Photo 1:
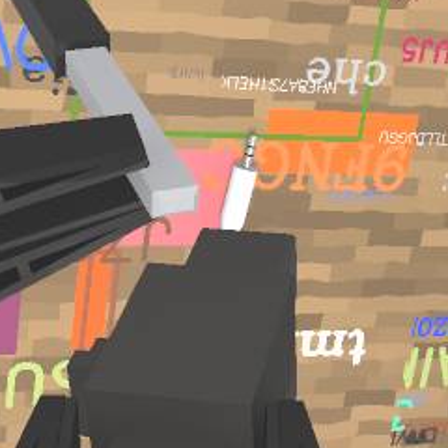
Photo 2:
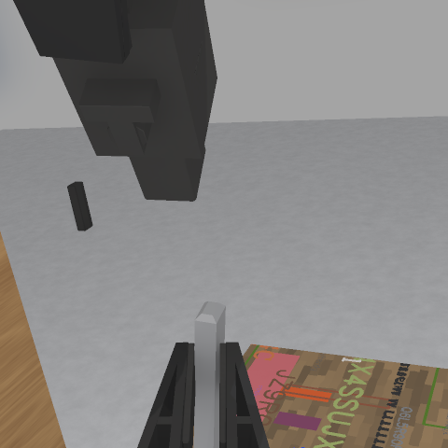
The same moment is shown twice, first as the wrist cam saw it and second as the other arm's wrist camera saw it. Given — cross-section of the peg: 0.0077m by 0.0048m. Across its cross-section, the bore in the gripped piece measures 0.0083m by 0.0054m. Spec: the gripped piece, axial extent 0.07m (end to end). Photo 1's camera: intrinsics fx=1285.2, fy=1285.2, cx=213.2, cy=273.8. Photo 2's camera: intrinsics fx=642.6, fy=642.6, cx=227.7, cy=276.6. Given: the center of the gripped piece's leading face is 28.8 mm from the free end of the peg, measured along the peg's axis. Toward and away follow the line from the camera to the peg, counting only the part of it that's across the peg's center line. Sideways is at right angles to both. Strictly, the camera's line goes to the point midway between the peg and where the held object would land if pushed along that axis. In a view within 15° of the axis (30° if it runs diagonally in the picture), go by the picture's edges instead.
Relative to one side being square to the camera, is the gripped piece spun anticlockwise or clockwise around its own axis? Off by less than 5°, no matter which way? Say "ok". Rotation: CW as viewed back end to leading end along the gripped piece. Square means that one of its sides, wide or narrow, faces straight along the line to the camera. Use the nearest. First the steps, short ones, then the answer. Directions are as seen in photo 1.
Across its leading end, its midline runs from [202, 258] to [297, 265]
Square to the camera, that would run from [204, 244] to [294, 279]
So it's rolled about 20° anticlockwise
Answer: Anticlockwise
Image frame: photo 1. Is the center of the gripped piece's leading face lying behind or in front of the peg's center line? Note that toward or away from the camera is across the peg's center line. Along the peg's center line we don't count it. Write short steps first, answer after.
Photo 1: leading end at [249, 262], peg at [177, 205]
Photo 2: leading end at [175, 174], peg at [210, 308]
Let g be the gap along the axis, d the offset away from photo 1's camera, and s the offset to the right in photo 1
s ≈ 4.2 mm
In photo 1 it looks 11.7 mm out along the axis: 0.59 g + 0.81 d - 0.01 s = 11.7
In photo 2 it looks 25.9 mm out along the axis: 0.85 g + 0.13 d + 0.5 s = 25.9
Solving: g = 29.0 mm, d = -6.6 mm
Answer: In front
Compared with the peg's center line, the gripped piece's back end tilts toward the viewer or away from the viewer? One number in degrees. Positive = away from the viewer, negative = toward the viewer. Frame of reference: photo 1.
-18
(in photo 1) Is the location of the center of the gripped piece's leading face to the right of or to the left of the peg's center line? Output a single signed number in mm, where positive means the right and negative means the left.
4.2
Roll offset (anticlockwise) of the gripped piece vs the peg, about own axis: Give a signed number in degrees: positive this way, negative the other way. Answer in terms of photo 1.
5
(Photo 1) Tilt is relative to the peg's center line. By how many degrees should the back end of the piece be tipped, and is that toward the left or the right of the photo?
28°, toward the right.
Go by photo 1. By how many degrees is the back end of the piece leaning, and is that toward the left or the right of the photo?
28°, toward the left.
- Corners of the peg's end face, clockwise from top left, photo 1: [161, 201], [194, 196], [193, 209], [161, 214]
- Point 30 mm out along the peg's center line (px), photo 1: [246, 313]
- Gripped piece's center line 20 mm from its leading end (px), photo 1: [216, 347]
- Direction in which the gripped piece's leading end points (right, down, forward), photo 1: [0.22, -0.53, 0.82]
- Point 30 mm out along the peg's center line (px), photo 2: [213, 173]
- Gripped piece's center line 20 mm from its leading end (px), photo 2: [153, 98]
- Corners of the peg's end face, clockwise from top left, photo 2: [208, 301], [219, 302], [212, 315], [201, 313]
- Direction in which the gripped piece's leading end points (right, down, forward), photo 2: [0.12, 0.49, 0.86]
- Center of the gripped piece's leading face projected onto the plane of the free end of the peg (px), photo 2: [177, 301]
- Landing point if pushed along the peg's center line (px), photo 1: [181, 162]
